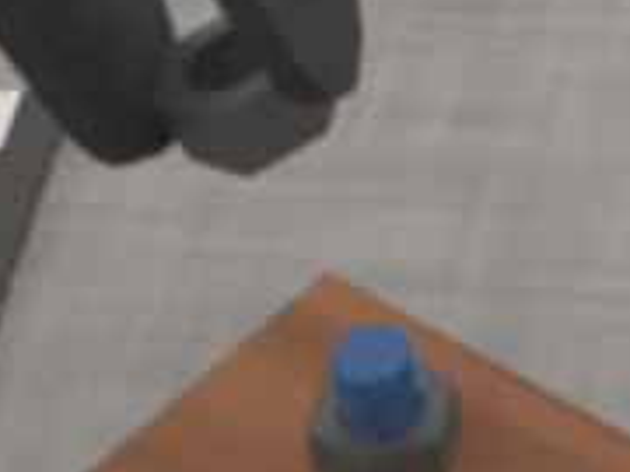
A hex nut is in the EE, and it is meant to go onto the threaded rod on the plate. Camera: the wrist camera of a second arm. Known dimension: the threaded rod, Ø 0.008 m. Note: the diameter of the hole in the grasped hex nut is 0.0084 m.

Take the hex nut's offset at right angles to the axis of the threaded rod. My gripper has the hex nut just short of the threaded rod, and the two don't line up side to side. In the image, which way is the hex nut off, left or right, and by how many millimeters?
Left, 4.5 mm

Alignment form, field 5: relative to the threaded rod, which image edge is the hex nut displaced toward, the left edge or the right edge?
Left edge

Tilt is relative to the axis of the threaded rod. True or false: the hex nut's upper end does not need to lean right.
false

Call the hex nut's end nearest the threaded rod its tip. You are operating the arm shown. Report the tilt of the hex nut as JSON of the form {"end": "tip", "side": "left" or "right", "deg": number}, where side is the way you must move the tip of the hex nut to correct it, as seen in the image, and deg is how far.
{"end": "tip", "side": "left", "deg": 17}

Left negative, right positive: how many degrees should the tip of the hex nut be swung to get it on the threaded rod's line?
-17°

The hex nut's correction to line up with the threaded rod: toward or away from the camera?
Away

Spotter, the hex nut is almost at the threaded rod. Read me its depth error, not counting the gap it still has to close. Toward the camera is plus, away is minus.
+0.8 mm

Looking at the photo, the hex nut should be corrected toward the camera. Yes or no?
No
